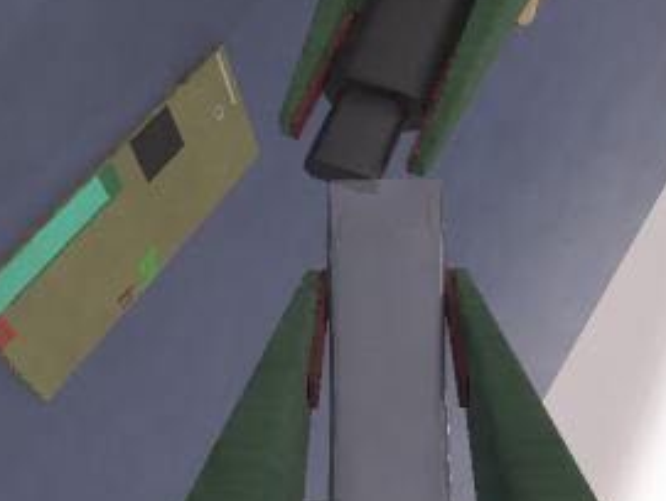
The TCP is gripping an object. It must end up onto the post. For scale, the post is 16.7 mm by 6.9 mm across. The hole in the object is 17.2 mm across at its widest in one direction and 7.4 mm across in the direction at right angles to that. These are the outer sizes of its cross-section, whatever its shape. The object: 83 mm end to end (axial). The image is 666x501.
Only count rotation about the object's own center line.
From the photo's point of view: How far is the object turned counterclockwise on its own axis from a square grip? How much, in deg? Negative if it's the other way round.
0
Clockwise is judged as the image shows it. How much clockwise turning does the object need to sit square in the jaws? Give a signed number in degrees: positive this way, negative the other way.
0
